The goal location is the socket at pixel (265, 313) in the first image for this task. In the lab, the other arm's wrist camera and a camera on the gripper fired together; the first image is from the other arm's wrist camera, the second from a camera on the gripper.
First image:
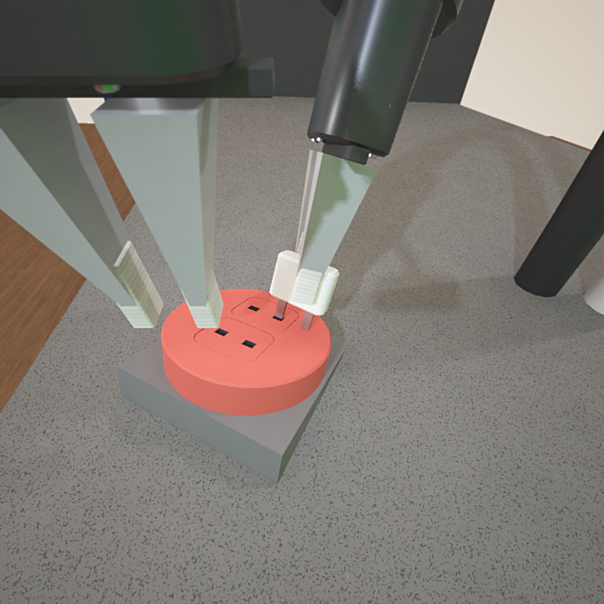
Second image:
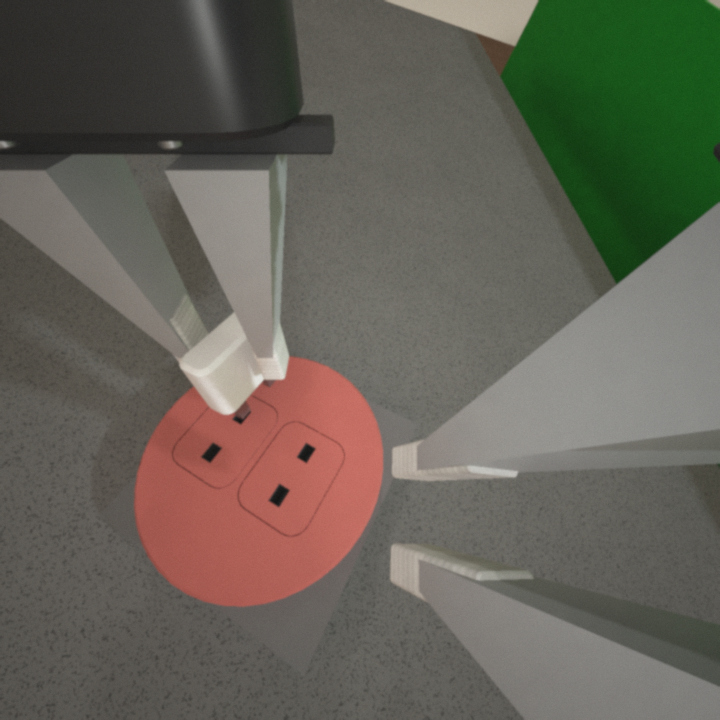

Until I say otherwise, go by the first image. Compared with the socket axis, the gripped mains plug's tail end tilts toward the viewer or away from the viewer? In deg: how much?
away, 3 degrees
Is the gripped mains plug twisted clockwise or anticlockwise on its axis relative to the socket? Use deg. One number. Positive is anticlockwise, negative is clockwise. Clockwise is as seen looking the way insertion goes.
+1
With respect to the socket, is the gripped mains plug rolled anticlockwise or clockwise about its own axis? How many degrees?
anticlockwise, 1 degree
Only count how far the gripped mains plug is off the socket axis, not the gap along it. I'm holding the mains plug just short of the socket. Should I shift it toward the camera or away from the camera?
I should shift it away from the camera.
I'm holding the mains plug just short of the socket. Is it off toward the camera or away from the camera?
It's off toward the camera.
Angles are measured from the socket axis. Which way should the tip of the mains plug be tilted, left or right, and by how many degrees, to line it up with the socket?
Right, 6 degrees
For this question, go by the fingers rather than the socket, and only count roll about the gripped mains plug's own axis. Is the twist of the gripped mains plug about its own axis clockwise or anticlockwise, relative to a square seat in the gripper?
clockwise
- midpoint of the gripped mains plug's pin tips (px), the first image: [291, 322]
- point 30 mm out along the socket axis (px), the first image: [269, 277]
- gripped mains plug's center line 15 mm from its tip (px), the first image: [296, 305]
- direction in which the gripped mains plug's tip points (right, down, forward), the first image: [-0.26, 0.86, 0.44]
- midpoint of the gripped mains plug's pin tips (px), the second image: [258, 397]
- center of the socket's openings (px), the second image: [227, 433]
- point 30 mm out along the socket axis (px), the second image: [203, 408]
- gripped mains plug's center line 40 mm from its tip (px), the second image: [234, 347]
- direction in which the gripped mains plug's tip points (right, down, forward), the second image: [0.00, 0.64, 0.77]
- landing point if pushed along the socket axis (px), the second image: [258, 398]
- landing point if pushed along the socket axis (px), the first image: [291, 324]
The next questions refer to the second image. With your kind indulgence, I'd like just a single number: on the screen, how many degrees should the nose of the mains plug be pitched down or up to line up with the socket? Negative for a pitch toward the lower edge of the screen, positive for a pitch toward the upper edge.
+6°
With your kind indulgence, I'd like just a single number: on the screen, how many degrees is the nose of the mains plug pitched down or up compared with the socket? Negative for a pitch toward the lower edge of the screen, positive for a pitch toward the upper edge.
-6°
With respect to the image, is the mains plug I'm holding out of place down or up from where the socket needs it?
up
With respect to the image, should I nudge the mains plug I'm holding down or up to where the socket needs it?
down
